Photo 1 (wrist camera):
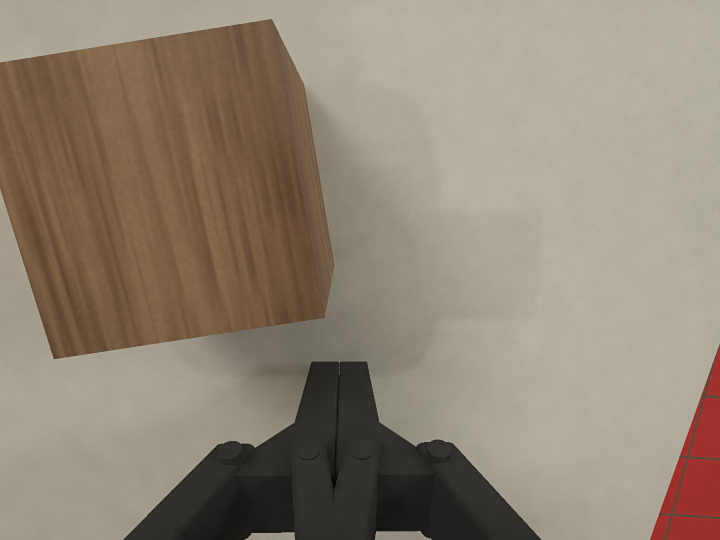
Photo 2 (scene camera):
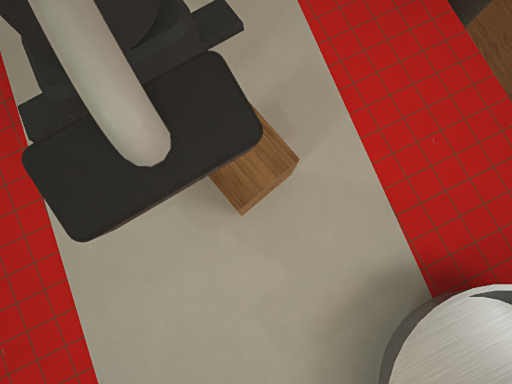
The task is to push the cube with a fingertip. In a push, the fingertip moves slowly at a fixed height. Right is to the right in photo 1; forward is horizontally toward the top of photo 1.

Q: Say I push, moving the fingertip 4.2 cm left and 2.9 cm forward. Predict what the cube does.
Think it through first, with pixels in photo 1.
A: The push goes from (339, 386) to (173, 281).
In photo 1, it goes mostly left.
The center of mass is at (202, 195). Projected to the push's height, it's at (221, 193).
The push's line passes below the center of mass.
Pushing left, below the center of mass, turns it clockwise.
Answer: It slides, and turns clockwise by about 25° (seen from above).

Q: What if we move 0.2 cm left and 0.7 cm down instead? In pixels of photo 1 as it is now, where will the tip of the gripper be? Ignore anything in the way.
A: (333, 375)
